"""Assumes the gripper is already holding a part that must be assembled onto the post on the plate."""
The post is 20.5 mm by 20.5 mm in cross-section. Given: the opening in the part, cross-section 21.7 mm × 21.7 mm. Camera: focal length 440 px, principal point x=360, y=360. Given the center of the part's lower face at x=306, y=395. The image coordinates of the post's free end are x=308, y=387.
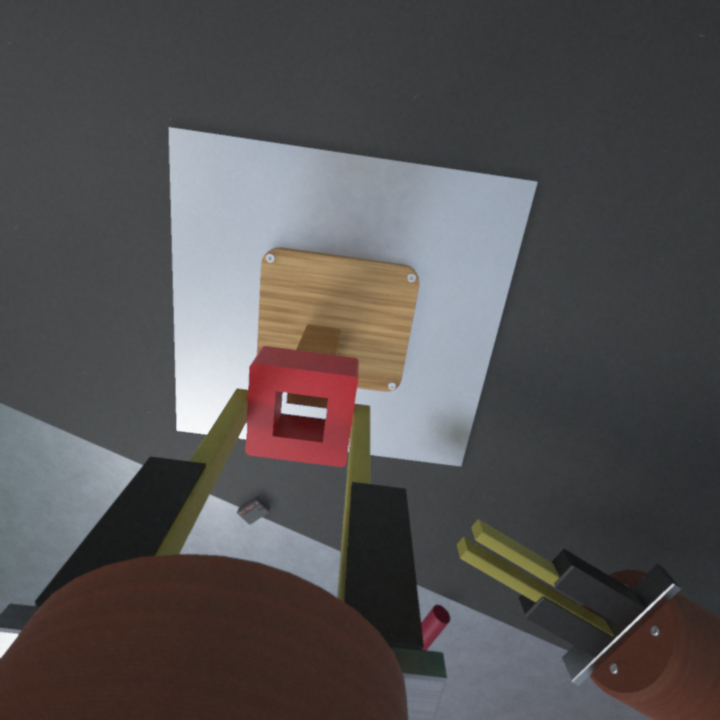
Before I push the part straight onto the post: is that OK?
Yes. It's lined up and straight, so slide it straight on.
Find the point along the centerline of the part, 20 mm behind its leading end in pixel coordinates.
x=299, y=417
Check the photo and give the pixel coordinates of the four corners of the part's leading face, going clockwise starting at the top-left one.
x=260, y=344, x=359, y=358, x=347, y=441, x=256, y=430
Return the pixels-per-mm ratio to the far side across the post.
1.9
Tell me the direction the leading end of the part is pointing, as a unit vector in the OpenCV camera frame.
[0.02, -0.38, 0.92]
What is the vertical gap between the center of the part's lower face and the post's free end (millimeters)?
9.0 mm
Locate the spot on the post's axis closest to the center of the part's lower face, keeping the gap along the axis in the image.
x=306, y=396
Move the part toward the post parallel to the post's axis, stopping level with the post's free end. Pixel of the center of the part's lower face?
x=308, y=387
